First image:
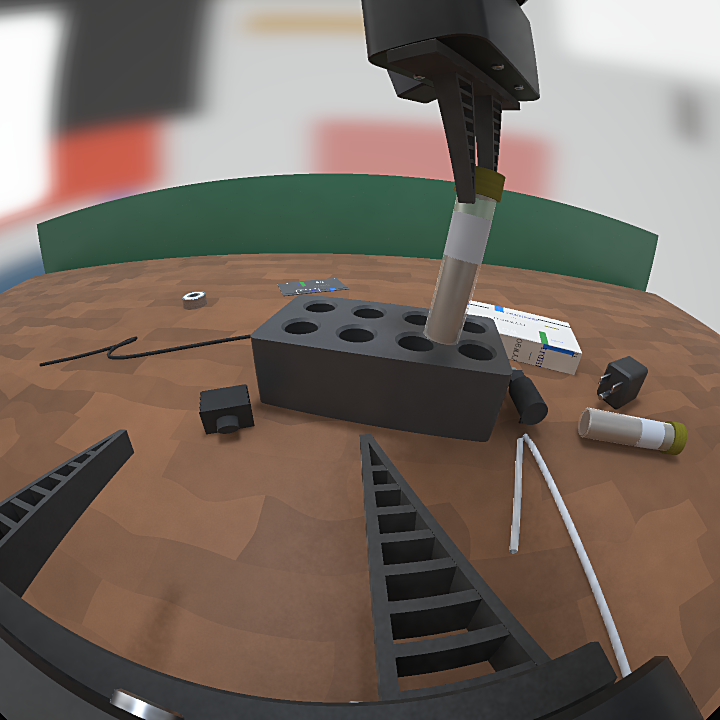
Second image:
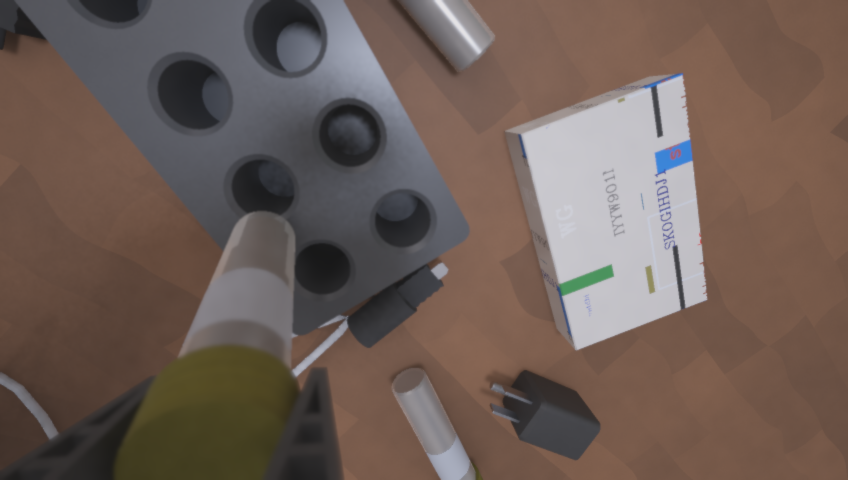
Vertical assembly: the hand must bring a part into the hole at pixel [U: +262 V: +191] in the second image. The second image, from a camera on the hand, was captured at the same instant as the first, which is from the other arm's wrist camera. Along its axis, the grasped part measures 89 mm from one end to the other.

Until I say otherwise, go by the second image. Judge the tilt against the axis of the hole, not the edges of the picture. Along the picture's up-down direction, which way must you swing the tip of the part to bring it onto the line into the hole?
Downward
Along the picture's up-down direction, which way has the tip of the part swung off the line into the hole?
Upward
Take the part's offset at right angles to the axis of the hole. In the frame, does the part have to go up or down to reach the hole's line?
It has to go up in the frame.
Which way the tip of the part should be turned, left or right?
It should be turned to the right.
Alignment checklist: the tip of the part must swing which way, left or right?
right
